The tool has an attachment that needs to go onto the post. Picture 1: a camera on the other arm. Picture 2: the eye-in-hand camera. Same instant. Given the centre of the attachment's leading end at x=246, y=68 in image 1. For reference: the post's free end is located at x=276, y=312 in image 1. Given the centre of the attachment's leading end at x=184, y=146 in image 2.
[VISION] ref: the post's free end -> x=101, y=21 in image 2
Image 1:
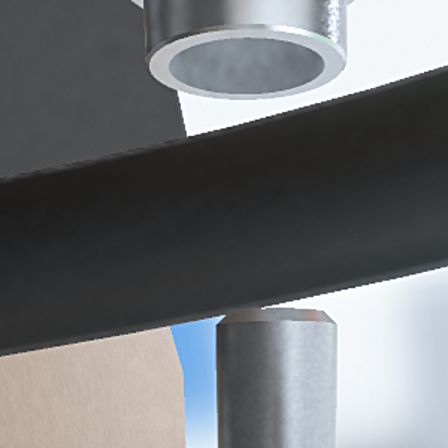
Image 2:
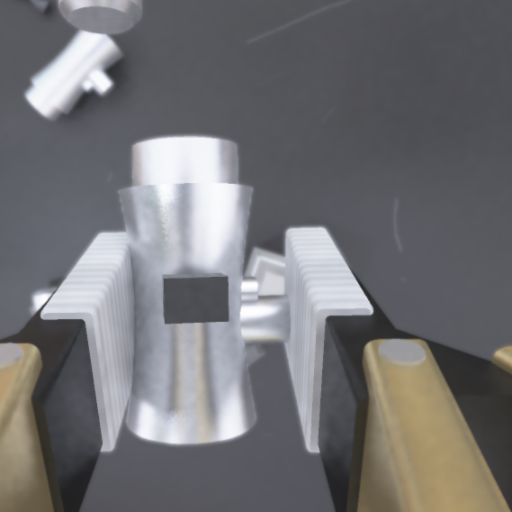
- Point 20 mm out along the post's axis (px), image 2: x=102, y=133
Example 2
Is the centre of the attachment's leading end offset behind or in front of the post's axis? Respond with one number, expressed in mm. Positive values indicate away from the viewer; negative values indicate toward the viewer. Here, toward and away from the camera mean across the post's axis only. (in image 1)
-14.7
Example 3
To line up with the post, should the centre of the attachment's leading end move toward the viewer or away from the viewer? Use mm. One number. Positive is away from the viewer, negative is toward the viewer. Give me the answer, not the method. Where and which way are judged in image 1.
+14.7
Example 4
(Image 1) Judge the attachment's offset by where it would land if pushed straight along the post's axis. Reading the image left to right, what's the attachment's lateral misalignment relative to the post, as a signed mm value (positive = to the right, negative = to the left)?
-3.0 mm
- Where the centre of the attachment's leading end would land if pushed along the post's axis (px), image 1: x=249, y=299
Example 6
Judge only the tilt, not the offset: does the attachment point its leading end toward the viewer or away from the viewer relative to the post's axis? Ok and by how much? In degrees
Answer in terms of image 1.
1° away
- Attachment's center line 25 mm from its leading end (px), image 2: x=188, y=280
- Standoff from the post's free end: 22.0 mm
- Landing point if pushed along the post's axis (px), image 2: x=183, y=25
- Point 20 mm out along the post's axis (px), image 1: x=275, y=135
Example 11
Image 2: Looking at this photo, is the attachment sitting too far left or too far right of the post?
It's sitting too far right.
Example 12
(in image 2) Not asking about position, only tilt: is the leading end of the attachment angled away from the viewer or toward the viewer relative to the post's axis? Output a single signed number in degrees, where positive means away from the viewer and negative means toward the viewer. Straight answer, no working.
-1
